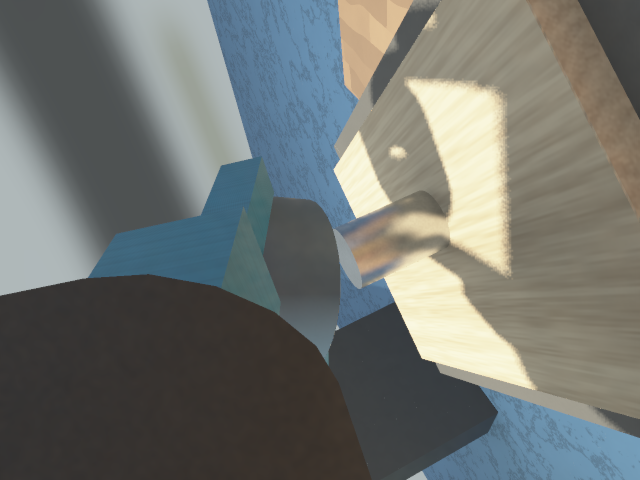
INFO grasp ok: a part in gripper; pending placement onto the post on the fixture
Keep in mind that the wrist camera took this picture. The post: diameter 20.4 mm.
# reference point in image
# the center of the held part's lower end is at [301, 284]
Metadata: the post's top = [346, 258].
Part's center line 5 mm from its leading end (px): [285, 284]
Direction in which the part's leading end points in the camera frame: [0.90, 0.05, 0.42]
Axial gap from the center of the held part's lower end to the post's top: 1.64 cm
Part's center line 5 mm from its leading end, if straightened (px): [286, 291]
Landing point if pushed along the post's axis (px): [350, 262]

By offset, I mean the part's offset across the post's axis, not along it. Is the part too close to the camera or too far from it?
Too close

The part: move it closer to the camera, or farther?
Farther

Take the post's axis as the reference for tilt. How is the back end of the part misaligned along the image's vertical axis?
Tilted up

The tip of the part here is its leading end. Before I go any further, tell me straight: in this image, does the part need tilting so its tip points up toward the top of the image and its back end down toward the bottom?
Yes

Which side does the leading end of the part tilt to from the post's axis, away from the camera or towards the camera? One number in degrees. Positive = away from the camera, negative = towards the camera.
18

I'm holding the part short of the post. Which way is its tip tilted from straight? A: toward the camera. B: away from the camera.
B
